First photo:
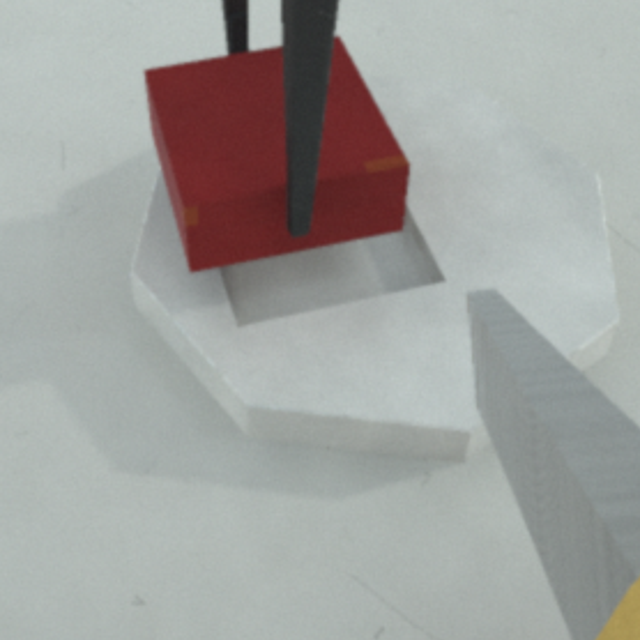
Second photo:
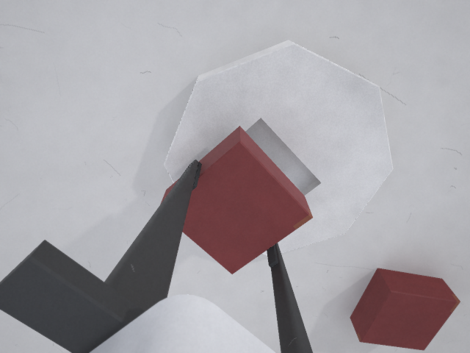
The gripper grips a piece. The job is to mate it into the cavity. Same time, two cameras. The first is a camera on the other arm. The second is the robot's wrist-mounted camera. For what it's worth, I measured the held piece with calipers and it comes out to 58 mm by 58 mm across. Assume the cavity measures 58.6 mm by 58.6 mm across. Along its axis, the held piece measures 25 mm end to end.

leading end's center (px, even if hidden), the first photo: [269, 181]
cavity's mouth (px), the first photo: [310, 225]
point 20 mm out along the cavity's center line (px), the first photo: [312, 176]
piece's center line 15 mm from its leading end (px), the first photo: [269, 141]
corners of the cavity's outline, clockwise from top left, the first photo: [189, 175], [372, 139], [446, 281], [237, 327]
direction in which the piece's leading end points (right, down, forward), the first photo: [0.06, 0.72, 0.69]
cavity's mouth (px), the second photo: [256, 181]
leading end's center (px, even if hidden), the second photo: [235, 192]
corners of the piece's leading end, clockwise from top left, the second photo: [168, 189], [239, 127], [302, 195], [232, 247]
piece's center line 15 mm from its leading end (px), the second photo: [235, 205]
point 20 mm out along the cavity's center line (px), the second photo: [259, 198]
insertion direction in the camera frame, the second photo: [-0.03, -0.46, 0.89]
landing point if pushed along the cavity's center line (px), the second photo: [235, 182]
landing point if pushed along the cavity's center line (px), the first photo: [269, 210]
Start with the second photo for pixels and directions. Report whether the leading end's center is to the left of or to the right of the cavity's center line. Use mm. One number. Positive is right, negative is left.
-13.1
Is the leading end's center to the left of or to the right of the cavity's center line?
left
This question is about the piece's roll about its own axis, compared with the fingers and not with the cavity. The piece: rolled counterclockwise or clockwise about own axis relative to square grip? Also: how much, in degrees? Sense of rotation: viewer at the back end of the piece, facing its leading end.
0 deg
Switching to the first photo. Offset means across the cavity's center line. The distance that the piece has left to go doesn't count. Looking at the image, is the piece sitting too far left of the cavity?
Yes
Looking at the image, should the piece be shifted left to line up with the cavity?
No
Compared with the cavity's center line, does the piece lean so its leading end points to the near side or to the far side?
near side
